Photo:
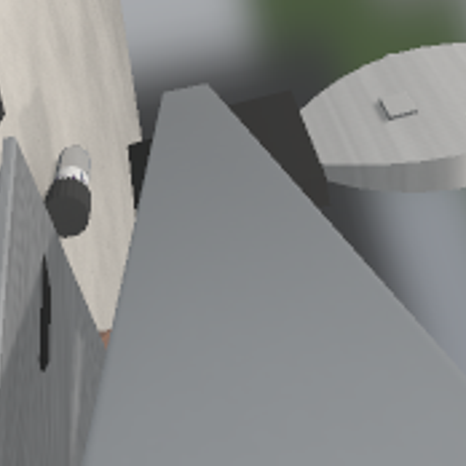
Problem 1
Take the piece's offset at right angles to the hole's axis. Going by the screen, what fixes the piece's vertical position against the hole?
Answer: Bring it lower
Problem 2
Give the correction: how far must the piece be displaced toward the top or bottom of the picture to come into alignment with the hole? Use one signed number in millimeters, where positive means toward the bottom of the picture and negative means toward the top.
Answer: +13.4 mm
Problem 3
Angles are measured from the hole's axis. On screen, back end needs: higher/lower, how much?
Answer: Lower, 2°
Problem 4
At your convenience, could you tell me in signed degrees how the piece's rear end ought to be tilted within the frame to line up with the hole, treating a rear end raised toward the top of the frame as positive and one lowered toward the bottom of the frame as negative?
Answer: -2°
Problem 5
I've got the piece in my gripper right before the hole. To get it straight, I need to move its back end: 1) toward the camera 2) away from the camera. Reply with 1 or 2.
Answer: 2
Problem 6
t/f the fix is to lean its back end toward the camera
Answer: false
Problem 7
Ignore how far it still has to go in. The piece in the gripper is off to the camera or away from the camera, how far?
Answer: Away from the camera, 6.1 mm.
